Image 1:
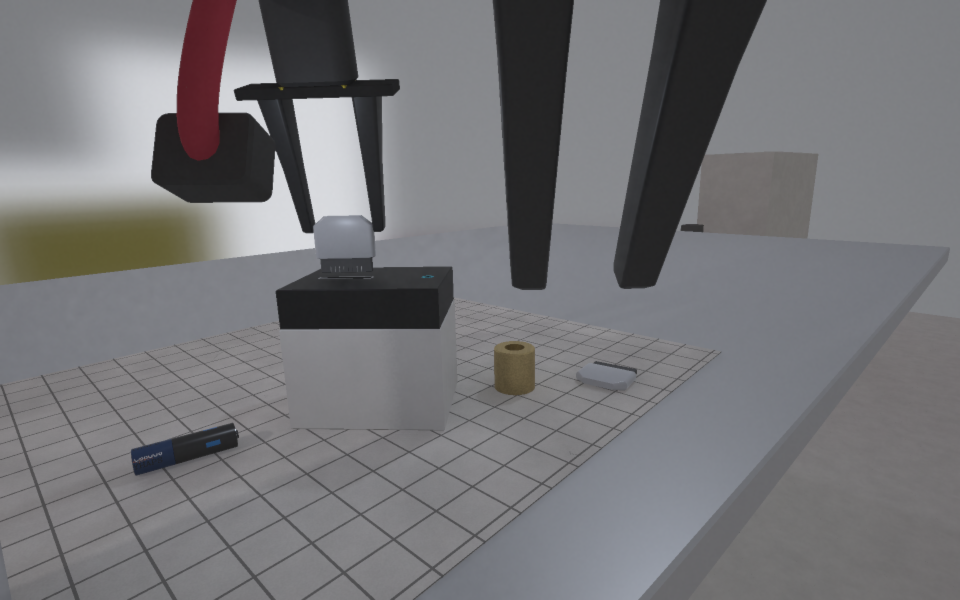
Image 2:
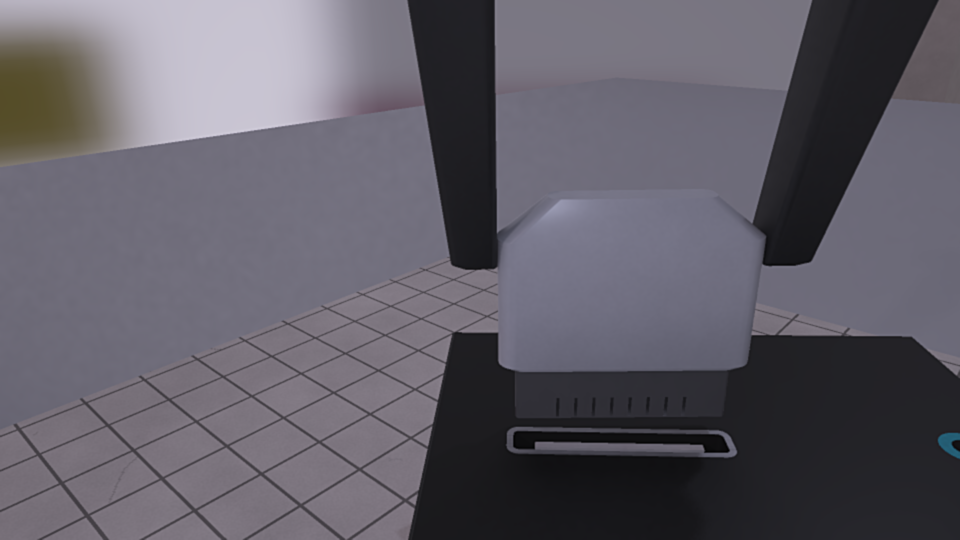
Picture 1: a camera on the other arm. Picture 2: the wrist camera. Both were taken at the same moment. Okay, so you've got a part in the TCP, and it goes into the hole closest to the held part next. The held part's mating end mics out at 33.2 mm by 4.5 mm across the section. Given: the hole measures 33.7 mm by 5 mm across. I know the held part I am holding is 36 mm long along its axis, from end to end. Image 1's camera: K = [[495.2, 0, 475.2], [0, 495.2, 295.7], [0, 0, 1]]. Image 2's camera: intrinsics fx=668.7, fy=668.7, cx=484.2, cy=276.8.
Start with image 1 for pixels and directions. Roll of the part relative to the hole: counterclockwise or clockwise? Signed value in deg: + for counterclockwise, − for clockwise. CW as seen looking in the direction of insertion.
2
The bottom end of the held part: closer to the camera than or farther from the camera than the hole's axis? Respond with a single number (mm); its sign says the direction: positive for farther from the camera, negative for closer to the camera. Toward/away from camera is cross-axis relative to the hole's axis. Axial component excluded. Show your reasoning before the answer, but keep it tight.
Image 1: leading end at (347, 271), hole at (345, 277)
Image 2: leading end at (617, 410), hole at (619, 441)
Let g be the gap along the axis, d the offset away from image 1's camera, and s the offset to the right in image 1
s ≈ 1.4 mm
In image 1 it looks 3.7 mm out along the axis: 0.98 g + 0.18 d = 3.7
In image 2 it looks -0.6 mm across the axis (right is positive): -0.48 d + 0.88 s = -0.6
Solving: g = 3.1 mm, d = 3.8 mm
=> 3.8
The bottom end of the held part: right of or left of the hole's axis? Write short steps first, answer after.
Leading end at (347, 271), hole at (345, 277)
Gap along the axis ≈ 3.1 mm
Pushed straight in, it lands at (347, 276)
Its miss has a component of 2.2 px right
Scale that way ≈ 1.59 px/mm
Offset = 2.2 / 1.59 = 1.4 mm
=> right
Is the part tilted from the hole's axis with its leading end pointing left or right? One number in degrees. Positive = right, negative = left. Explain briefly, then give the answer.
Leading end at (347, 271)
30 mm back along its center line: (343, 225)
If it were straight, that would be at (343, 225)
The difference has a component of 0.0 px left
At about 1.62 px/mm, that's 0.0 / 1.62 = 0.0 mm
Its top leans asin(0.0 / 30) = 0° that way
=> 0
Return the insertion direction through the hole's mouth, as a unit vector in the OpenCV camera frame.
[0.02, 0.97, 0.23]
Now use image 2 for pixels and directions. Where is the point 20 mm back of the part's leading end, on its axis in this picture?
(625, 298)
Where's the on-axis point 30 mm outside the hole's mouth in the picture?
(631, 266)
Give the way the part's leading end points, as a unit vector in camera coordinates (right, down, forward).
[0.02, 0.92, 0.38]
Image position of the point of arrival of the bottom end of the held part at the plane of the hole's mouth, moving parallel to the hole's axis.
(616, 426)
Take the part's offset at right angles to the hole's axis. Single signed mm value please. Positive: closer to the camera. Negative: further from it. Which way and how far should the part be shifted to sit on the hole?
4.0
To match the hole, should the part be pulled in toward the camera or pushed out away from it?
Pulled in
